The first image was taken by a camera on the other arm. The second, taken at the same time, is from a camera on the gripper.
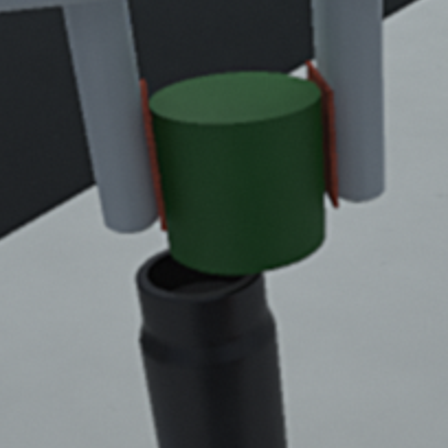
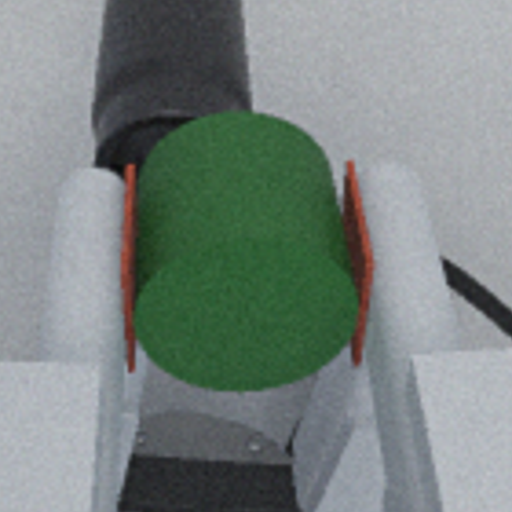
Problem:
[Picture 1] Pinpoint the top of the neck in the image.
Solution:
(199, 268)

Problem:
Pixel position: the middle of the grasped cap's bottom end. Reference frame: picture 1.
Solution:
(247, 238)

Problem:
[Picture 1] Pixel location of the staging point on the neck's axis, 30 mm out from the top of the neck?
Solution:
(181, 131)

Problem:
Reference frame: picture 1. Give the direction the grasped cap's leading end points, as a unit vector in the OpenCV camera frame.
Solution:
[0.05, 0.87, 0.49]

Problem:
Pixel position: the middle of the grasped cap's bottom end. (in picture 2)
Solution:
(235, 190)

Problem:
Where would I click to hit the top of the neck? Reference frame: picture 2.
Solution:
(171, 175)

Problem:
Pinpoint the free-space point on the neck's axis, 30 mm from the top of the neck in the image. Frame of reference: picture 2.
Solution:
(170, 299)

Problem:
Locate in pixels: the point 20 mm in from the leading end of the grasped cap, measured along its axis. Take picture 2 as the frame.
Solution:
(242, 271)

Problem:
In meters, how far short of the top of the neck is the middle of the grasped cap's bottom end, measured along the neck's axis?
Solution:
0.005 m

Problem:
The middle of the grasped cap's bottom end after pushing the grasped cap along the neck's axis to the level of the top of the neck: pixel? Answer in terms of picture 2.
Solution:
(234, 171)

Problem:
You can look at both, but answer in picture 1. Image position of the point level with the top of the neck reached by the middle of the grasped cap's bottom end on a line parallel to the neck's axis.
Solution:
(249, 259)

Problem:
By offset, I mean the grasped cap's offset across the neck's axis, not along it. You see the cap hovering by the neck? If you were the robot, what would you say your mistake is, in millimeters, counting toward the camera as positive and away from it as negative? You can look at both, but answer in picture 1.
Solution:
-1 mm

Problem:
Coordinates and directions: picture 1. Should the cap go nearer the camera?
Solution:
Yes

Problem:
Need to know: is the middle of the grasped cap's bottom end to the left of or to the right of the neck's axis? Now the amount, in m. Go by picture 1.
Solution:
Right, 0.011 m

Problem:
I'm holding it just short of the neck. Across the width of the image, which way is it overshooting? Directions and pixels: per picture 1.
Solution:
To the right.

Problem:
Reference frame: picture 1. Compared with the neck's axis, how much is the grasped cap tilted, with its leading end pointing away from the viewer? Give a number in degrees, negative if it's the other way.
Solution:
0
